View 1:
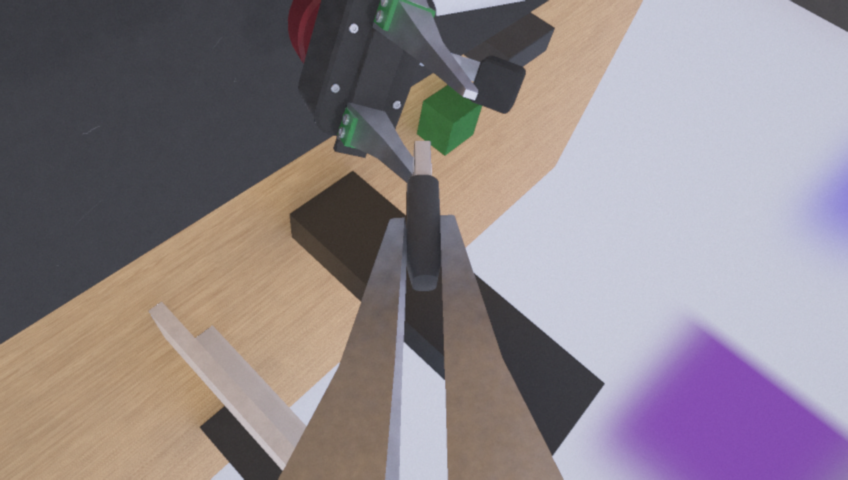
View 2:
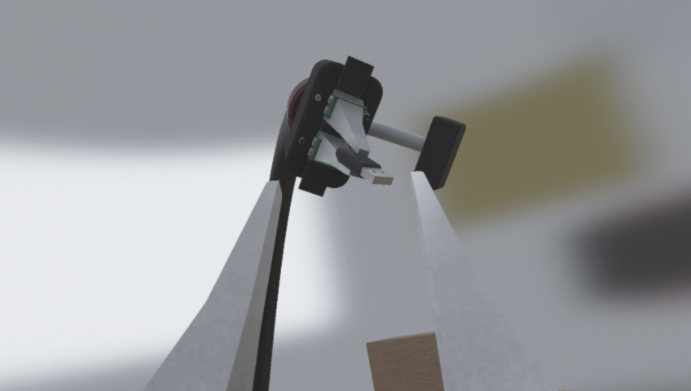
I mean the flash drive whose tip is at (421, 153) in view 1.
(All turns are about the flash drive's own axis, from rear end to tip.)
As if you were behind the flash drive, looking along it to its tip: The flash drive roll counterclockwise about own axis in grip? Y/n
no
